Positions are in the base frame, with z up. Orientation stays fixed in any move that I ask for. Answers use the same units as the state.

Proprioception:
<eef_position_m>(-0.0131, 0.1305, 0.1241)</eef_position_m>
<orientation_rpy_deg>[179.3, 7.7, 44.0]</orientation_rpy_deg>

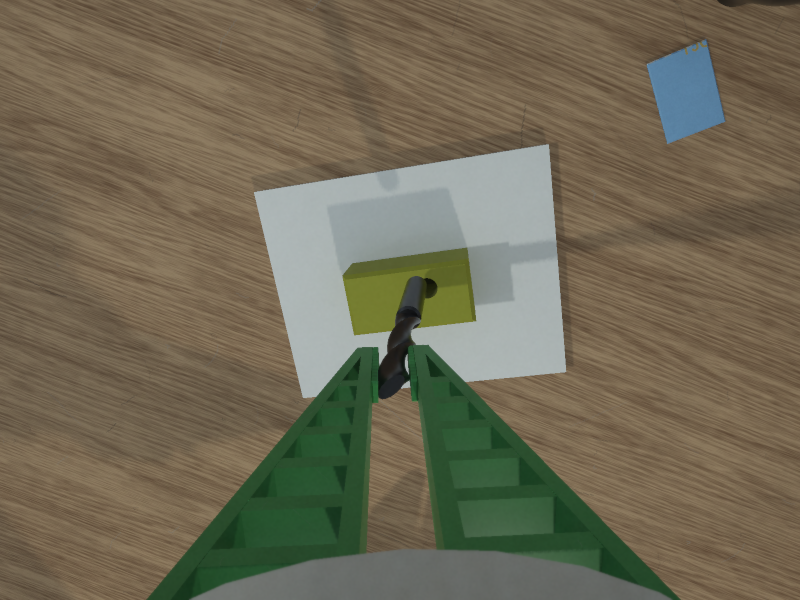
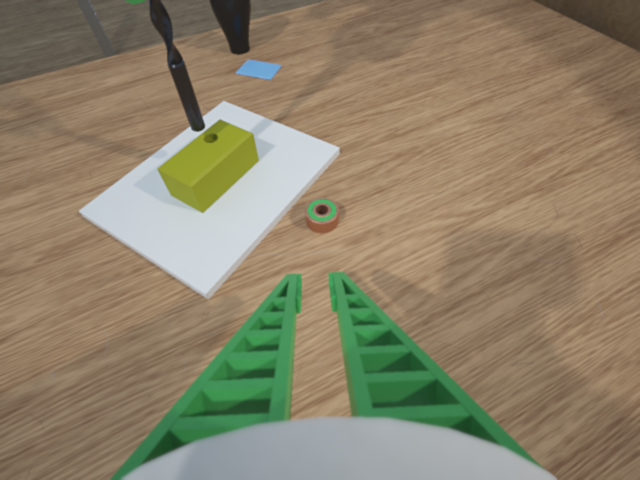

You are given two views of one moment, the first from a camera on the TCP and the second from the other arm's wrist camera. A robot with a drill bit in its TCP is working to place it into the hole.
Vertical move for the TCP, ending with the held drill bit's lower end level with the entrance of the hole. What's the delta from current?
(0.0000, 0.0000, -0.0091)
